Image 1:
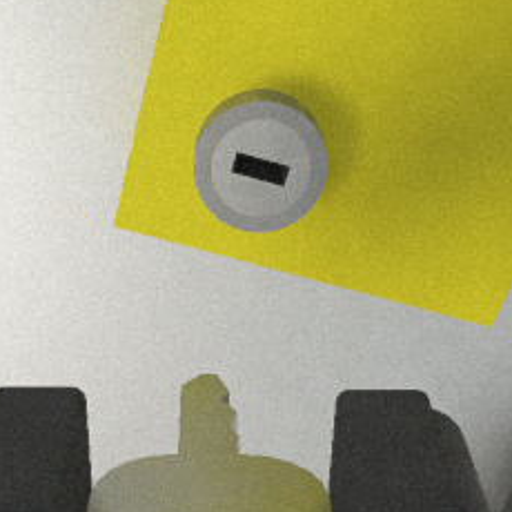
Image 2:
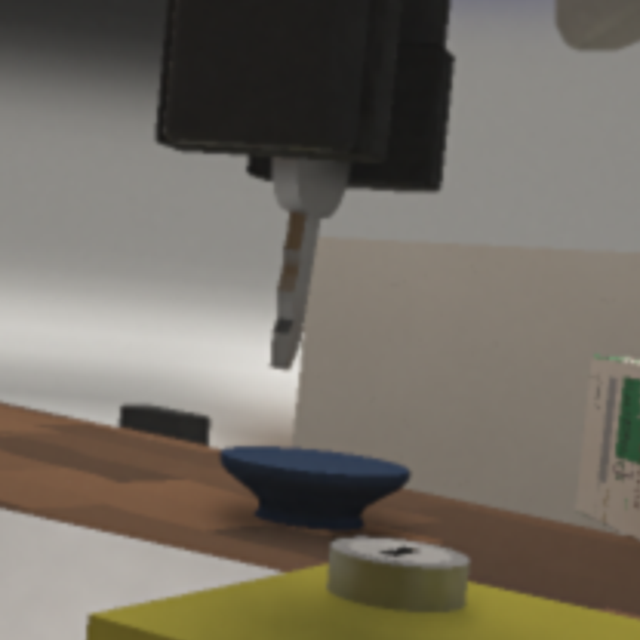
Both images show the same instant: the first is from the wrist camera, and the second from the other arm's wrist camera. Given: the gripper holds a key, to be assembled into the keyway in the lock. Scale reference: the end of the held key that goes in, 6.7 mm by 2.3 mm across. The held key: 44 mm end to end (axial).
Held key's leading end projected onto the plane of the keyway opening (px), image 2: [265, 521]
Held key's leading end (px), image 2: [280, 369]
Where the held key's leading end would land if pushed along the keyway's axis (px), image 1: [210, 309]
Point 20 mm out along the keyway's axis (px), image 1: [266, 228]
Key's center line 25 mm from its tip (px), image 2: [311, 179]

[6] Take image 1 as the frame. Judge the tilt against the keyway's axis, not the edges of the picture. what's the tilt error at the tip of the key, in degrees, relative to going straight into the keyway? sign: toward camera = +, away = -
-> -4.0°

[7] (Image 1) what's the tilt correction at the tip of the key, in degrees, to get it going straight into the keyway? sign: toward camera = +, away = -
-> +4.0°
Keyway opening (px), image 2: [400, 551]

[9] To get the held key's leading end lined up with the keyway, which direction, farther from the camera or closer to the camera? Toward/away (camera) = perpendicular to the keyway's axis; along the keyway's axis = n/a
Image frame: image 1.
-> Closer

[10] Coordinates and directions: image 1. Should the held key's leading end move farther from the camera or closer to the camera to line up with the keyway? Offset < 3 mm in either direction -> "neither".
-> Closer
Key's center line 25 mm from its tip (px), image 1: [209, 490]
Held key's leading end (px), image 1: [209, 382]
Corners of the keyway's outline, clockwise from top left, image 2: [375, 552], [404, 546], [423, 551], [395, 557]

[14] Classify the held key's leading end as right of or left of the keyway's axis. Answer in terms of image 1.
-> Left

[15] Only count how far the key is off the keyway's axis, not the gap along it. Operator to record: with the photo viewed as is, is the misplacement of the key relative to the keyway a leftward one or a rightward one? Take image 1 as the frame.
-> Leftward
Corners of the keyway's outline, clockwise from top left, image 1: [236, 151], [290, 166], [283, 186], [230, 171]
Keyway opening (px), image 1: [260, 169]

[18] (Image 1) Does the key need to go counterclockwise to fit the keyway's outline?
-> No
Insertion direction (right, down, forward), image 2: [-0.10, 0.99, 0.04]
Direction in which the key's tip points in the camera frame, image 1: [0.00, -0.51, 0.86]
